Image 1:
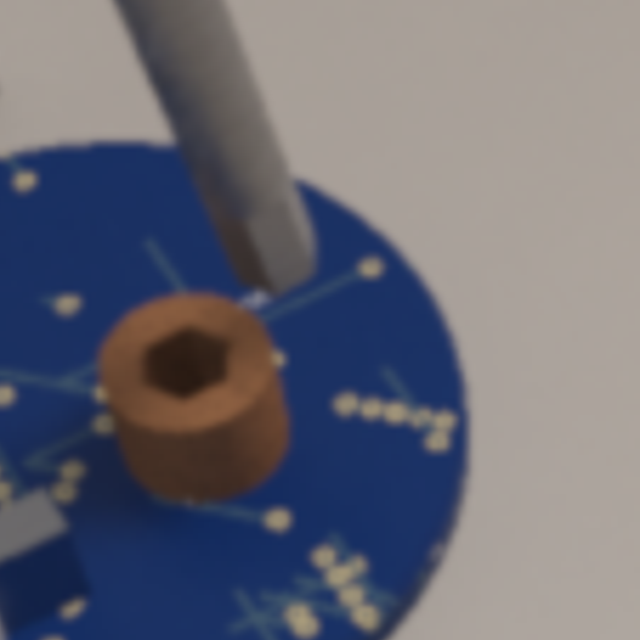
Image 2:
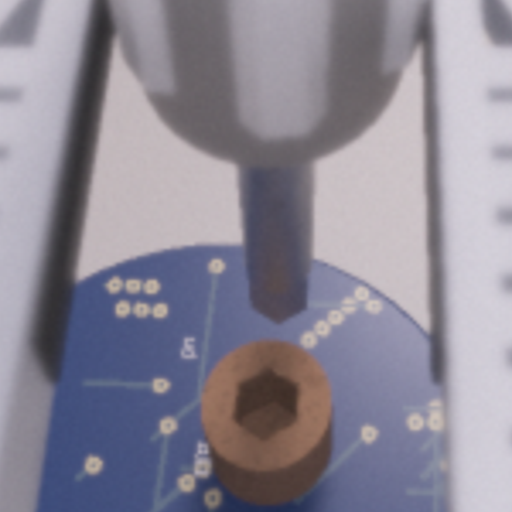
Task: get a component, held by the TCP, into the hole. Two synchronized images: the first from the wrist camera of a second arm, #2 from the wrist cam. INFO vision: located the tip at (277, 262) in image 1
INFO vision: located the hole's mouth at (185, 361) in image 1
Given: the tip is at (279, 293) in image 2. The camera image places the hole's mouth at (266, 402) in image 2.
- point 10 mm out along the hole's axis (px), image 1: (161, 272)
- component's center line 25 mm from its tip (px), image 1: (184, 37)
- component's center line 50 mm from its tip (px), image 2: (273, 69)
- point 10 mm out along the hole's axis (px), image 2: (260, 359)
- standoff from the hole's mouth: 6.7 mm
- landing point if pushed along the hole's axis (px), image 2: (282, 323)
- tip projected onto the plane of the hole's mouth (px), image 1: (289, 322)
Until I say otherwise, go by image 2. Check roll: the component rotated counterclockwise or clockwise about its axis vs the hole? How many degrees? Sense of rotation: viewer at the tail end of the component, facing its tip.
counterclockwise, 2 degrees
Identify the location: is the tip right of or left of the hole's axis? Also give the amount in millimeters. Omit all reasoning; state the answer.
right, 2.7 mm
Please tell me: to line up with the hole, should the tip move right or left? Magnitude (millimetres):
left, 2.7 mm
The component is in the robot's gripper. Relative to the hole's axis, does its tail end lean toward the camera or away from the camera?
toward
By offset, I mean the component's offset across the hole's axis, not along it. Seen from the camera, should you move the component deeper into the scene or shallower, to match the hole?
Shallower
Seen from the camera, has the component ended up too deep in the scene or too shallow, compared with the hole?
Too deep
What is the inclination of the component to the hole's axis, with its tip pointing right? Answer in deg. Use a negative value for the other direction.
-1
